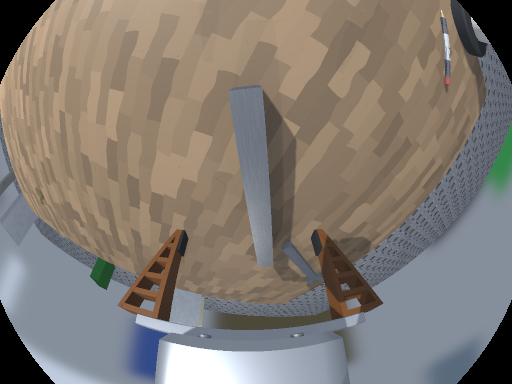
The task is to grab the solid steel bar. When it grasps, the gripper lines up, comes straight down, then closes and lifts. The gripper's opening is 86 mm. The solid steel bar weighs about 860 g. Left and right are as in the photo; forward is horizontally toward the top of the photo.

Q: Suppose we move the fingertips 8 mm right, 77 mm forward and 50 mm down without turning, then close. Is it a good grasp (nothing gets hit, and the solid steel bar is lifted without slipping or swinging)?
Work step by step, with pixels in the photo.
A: Open fingertips: (196, 100) and (320, 103)
Their height above the table: 12 mm
Way in: clear.
The fingers overlap it by 17 mm from their tips.
Width at the pads: 19 mm
Once gripped, the pads press on it about 5° from head-on.
Weight: about 860 g
Center of mass: (259, 202), 90 mm horizontally from the middle of where it's gripped
That's more twist than the pads can resist.
Answer: No.
